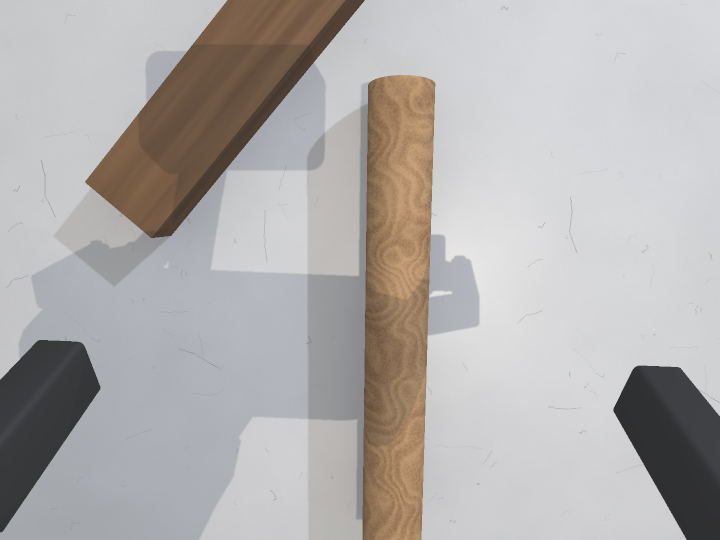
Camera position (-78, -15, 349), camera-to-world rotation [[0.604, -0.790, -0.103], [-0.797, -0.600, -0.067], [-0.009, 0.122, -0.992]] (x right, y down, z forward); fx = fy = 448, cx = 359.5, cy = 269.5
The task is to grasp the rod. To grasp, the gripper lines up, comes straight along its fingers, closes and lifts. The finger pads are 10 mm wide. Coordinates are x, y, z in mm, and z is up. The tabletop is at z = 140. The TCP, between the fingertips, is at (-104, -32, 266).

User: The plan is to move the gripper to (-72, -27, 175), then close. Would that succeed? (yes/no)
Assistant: no
